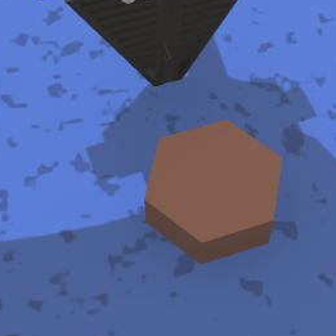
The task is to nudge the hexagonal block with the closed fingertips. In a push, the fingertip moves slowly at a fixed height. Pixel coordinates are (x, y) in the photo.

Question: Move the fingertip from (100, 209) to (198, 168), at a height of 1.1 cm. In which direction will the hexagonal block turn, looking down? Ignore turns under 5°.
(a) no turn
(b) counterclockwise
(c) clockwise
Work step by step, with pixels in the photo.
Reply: In the photo, it goes mostly right.
The center of mass is at (213, 190). Projected to the push's height, it's at (213, 185).
The push's line passes above the center of mass.
Pushing right, above the center of mass, turns it clockwise.
Answer: c
